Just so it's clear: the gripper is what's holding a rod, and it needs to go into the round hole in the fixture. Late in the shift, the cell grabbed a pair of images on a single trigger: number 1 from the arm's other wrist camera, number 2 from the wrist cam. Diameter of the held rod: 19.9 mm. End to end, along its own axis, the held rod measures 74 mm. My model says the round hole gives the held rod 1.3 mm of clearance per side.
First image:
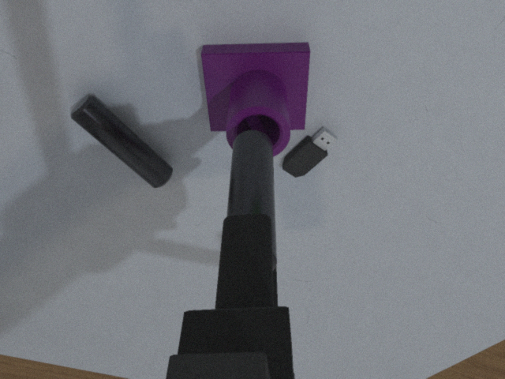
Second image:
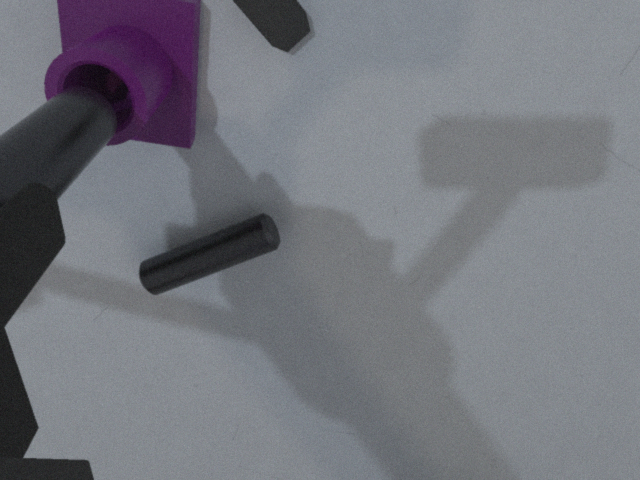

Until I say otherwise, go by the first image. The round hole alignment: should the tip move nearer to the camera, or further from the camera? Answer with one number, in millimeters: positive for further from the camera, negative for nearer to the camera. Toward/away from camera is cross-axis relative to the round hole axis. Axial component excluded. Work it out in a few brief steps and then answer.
The first image: tip at (252, 144), round hole at (258, 134)
The second image: tip at (87, 115), round hole at (96, 99)
Let g be the gap along the axis, d the offset away from the first image's camera, and s the offset to the right in the first image
s ≈ -2.6 mm
In the first image it looks 4.8 mm out along the axis: 0.57 g + 0.82 d + 0.01 s = 4.8
In the second image it looks 5.7 mm out along the axis: 0.46 g - 0.59 d - 0.66 s = 5.7
Solving: g = 8.6 mm, d = -0.1 mm
Answer: 0.1

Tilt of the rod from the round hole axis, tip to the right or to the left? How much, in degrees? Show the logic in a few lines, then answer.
Tip at (252, 144)
30 mm back along its center line: (251, 184)
If it were straight, that would be at (251, 184)
The difference has a component of 0.0 px to the right
At about 2.25 px/mm, that's 0.0 / 2.25 = 0.0 mm
Its tail end leans asin(0.0 / 30) = 0° that way
Answer: 0°

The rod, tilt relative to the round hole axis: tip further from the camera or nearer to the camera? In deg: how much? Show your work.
If it were straight, the rod would be seen about 36° from end-on
It's seen about 36° from end-on
Its tail end leans 36 - 36 = 0°
Answer: 0°
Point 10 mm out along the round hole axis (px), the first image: (258, 146)
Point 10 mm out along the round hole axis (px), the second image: (85, 108)
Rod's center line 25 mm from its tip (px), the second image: (55, 144)
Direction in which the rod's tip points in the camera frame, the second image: [-0.03, -0.55, 0.84]
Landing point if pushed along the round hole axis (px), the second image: (96, 106)
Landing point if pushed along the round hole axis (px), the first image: (253, 134)

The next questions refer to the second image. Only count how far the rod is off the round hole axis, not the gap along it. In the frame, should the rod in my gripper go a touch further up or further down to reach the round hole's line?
up
